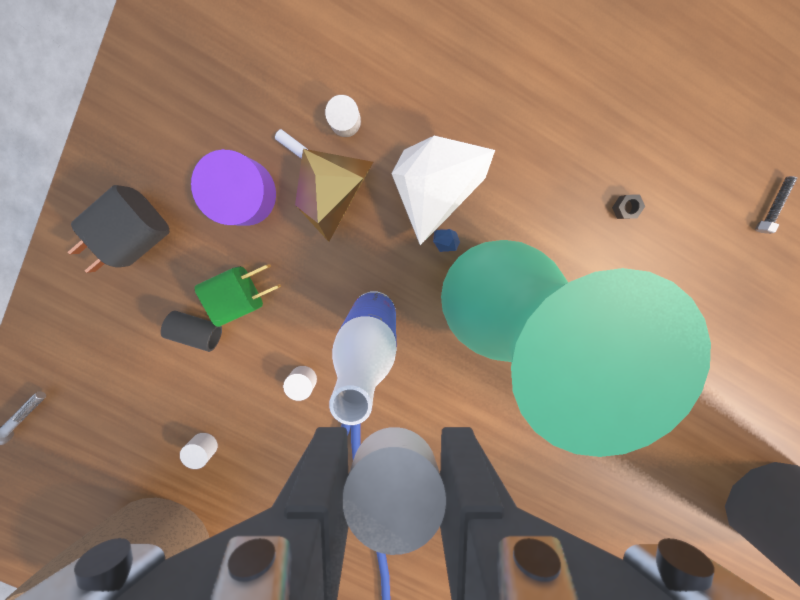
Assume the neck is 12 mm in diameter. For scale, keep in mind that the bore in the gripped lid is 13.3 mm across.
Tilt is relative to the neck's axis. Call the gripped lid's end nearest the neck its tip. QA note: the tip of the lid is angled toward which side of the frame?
Right

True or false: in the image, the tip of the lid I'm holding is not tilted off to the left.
True

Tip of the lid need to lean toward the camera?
Yes

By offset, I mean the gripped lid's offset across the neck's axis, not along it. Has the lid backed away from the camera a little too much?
No

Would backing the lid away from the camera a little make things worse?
No

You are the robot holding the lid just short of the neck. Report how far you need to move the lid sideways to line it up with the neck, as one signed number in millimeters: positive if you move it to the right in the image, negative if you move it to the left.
-12.1 mm

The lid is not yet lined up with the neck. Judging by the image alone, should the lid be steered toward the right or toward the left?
Toward the left

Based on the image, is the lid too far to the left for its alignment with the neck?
No
